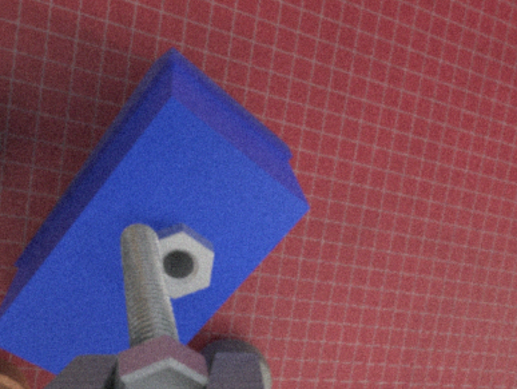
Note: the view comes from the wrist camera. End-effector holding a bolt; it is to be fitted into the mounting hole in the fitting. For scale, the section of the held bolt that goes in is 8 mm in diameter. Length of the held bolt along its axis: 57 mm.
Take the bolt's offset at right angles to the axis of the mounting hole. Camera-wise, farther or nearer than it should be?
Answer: Nearer
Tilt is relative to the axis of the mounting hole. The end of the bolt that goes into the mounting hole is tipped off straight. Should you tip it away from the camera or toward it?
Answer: toward
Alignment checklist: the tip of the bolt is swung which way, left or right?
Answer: left
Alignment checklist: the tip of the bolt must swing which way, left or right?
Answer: right
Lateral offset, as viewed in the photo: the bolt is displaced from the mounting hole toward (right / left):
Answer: Left
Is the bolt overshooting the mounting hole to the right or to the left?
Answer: left
